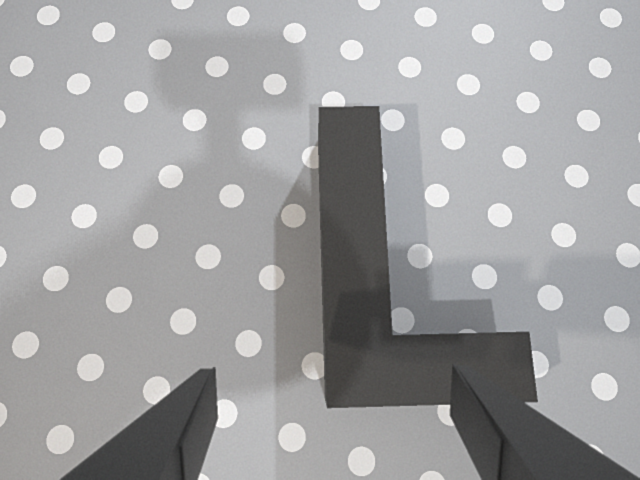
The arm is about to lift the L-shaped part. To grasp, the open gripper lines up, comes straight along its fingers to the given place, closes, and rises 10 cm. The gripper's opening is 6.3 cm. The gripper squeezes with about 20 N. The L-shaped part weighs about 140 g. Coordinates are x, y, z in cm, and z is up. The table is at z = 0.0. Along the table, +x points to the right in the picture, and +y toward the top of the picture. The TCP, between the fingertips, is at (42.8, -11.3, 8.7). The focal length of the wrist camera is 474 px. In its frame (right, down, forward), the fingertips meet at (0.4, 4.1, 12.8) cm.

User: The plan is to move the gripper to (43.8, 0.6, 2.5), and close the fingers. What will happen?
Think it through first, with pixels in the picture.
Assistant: Open fingertips: (278, 102) and (417, 102)
Their height above the table: 2.5 cm
Way in: clear.
The fingers overlap it by 1.3 cm from their tips.
Width at the pads: 2.5 cm
Once gripped, the pads press on it head-on.
Weight: about 140 g
Center of mass: (380, 286)
The pads can hold that.
Answer: It's held firmly, and lifts cleanly.
